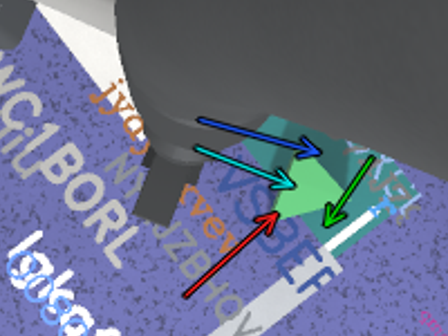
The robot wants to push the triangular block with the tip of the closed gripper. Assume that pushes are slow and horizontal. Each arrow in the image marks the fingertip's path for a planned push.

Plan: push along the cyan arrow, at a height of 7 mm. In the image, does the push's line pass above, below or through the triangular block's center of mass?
Through it

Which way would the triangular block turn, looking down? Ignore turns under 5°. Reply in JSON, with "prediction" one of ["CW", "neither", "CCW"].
{"prediction": "neither"}
